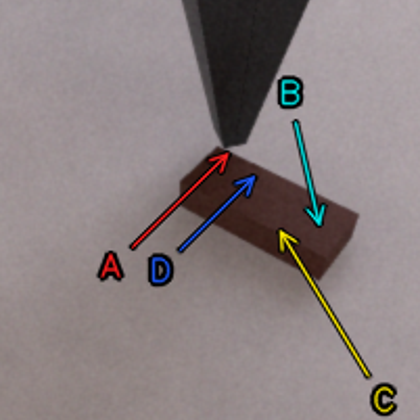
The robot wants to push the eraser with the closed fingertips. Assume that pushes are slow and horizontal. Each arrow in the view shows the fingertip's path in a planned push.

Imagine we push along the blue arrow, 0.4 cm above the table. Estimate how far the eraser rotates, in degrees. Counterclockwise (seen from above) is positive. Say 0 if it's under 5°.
-50
